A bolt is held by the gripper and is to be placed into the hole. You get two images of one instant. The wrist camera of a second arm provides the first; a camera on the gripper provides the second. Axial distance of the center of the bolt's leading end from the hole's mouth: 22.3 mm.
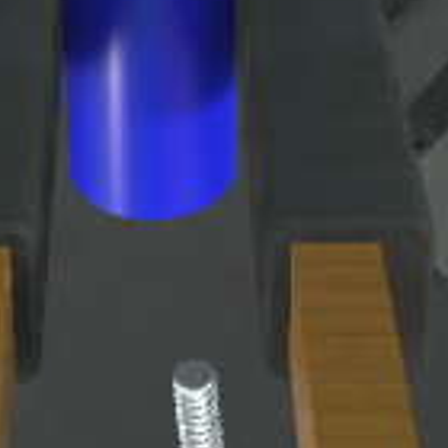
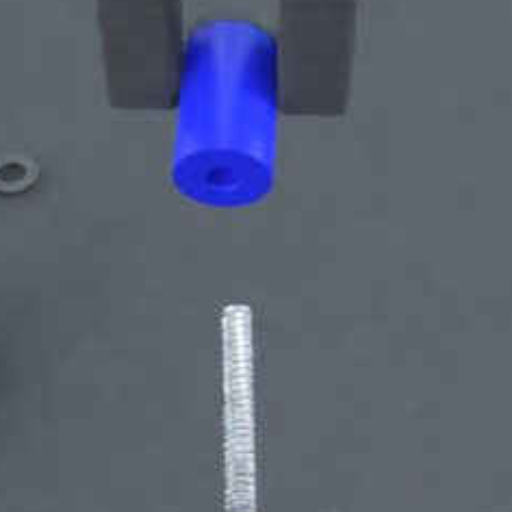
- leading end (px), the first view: [193, 374]
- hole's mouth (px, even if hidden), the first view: [151, 162]
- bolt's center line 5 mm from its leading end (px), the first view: [198, 415]
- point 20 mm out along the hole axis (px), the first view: [155, 340]
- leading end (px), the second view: [237, 312]
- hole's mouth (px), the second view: [222, 178]
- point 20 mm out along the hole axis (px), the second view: [212, 303]
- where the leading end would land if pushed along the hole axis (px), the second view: [246, 172]
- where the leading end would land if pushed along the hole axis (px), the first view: [192, 177]
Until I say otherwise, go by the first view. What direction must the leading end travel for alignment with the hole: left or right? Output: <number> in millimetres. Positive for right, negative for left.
-3.4
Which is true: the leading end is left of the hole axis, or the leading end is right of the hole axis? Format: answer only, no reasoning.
right
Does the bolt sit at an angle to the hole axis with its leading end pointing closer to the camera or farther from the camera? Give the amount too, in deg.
0 degrees
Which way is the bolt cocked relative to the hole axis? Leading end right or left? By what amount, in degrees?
left, 4 degrees
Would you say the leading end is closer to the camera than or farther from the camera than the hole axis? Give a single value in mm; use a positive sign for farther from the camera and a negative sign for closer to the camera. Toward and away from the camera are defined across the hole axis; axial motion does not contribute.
-1.8
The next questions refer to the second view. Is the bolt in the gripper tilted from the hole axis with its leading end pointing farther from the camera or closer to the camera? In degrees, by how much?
0 degrees
